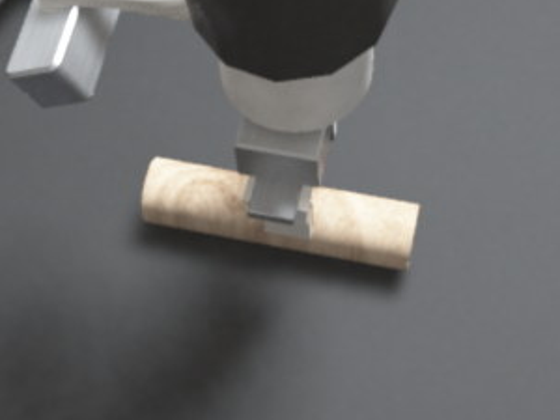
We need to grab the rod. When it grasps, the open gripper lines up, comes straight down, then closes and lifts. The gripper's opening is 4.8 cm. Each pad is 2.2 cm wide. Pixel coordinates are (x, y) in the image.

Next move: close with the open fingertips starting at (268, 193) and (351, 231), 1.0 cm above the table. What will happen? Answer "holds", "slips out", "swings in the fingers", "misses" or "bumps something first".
bumps something first
